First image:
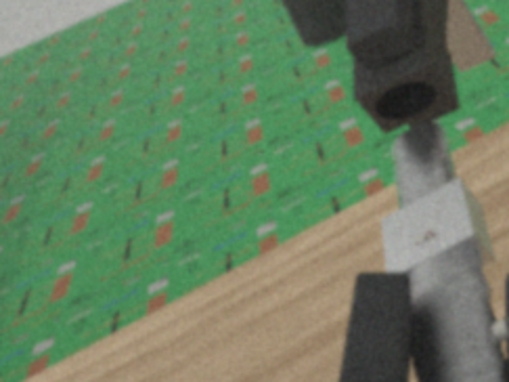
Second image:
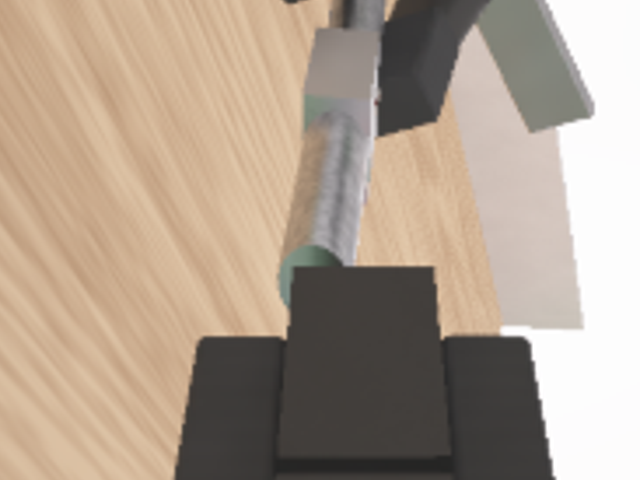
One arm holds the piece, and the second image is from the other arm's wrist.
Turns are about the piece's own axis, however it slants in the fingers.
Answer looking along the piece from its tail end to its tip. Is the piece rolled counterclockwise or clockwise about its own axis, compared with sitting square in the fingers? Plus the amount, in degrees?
28.5° counterclockwise
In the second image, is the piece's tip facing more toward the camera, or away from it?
Toward
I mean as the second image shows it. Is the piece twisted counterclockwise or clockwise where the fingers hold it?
Clockwise
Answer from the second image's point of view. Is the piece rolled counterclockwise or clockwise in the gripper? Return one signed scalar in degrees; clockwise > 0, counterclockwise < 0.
28.5
